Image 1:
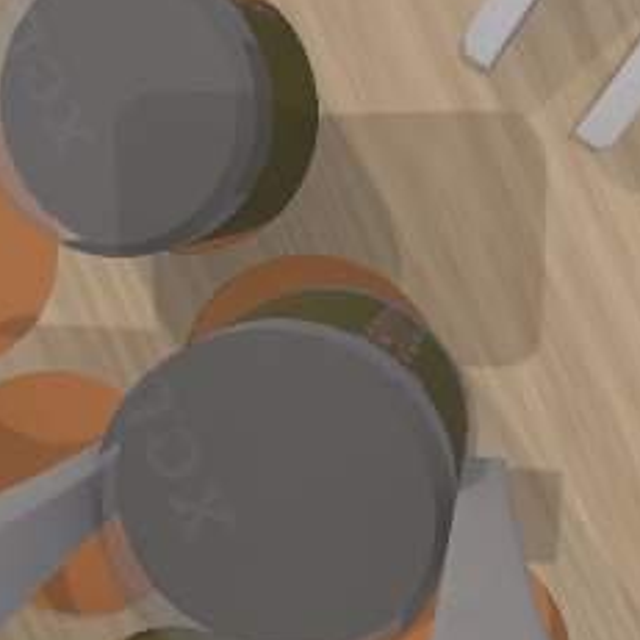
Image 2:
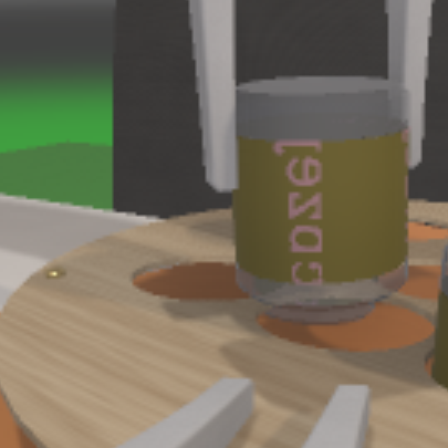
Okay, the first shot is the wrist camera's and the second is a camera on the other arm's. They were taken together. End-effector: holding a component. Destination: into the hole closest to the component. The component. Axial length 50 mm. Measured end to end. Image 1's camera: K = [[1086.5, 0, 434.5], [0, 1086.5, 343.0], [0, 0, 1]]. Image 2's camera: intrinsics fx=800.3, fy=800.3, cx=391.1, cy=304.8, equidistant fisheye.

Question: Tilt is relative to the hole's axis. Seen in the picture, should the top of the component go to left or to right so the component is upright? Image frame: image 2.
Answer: right

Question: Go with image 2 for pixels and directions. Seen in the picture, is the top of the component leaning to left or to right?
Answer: left

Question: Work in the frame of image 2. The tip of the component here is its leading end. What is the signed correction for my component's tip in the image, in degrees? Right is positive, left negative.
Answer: -4°

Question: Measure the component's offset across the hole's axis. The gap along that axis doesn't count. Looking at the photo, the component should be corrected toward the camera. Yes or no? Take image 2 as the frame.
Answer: No

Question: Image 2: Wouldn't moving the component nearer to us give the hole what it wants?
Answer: No

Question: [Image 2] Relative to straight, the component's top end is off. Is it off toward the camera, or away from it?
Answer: toward

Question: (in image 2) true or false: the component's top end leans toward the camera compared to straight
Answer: true

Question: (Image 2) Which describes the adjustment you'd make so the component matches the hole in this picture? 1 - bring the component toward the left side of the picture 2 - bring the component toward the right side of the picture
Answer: 2
